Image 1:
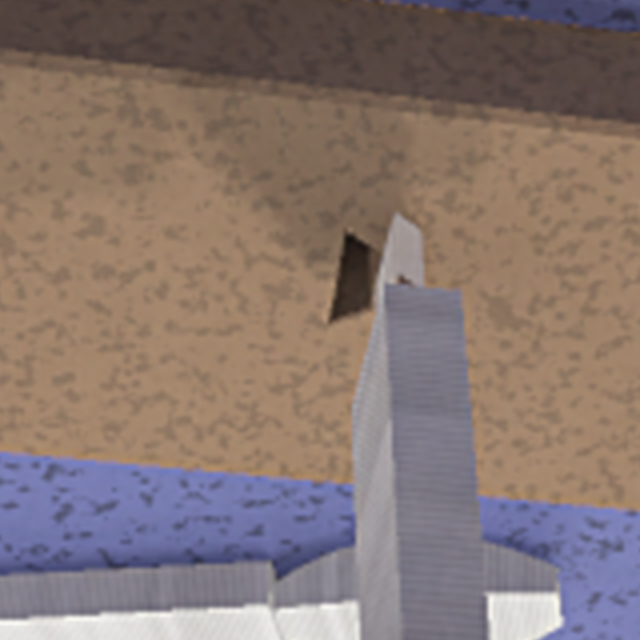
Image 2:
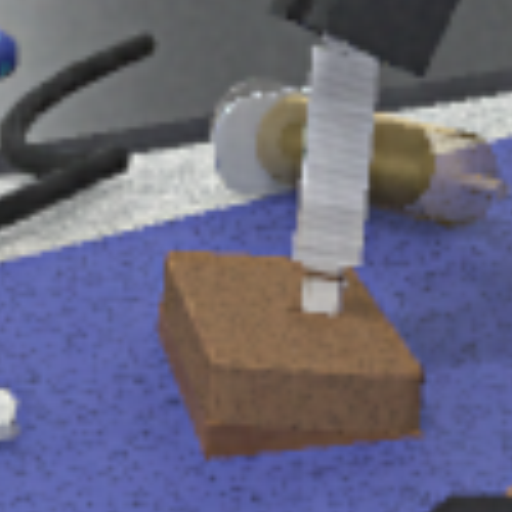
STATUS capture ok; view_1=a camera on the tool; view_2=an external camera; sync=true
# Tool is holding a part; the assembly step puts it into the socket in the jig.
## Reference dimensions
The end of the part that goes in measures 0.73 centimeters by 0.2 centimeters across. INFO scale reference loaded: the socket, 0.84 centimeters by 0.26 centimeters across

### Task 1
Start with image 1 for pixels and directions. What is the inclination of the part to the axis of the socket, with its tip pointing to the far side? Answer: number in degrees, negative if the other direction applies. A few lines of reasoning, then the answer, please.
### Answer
Tip at (399, 252)
20 mm back along its center line: (412, 486)
If it were straight, that would be at (405, 486)
The difference has a component of 0.9 px to the far side
At about 11.52 px/mm, that's 0.9 / 11.52 = 0.1 mm
Its tail end leans asin(0.1 / 20) = 0° that way
Final answer: 0
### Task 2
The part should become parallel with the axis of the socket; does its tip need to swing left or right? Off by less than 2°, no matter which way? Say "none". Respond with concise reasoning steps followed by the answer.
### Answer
Tip at (399, 252)
20 mm back along its center line: (412, 486)
If it were straight, that would be at (405, 486)
The difference has a component of 7.7 px right
At about 17.35 px/mm, that's 7.7 / 17.35 = 0.4 mm
Its tail end leans asin(0.4 / 20) = 1° that way, so its tip points left
Final answer: none
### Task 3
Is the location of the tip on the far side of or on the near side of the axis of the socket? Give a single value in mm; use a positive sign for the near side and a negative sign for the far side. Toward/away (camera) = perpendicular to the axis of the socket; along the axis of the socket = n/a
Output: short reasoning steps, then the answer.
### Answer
Image 1: tip at (399, 252), socket at (356, 281)
Image 2: tip at (322, 311), socket at (303, 308)
Let g be the gap along the axis, d the offset away from image 1's camera, and s the offset to the right in image 1
s ≈ 2.8 mm
In image 1 it looks -1.8 mm out along the axis: 0.68 g + 0.73 d - 0.01 s = -1.8
In image 2 it looks -0.2 mm out along the axis: 0.98 g - 0.06 d - 0.2 s = -0.2
Solving: g = 0.2 mm, d = -2.6 mm
Final answer: 2.6
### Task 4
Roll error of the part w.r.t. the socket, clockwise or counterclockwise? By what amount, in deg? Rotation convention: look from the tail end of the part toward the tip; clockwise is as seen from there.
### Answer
Clockwise, 2°
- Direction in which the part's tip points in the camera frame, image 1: [-0.05, -0.67, 0.74]
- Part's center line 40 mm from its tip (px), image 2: (343, 85)
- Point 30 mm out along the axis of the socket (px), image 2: (318, 139)
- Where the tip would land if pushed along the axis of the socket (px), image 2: (322, 312)
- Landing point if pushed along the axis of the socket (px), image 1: (398, 250)
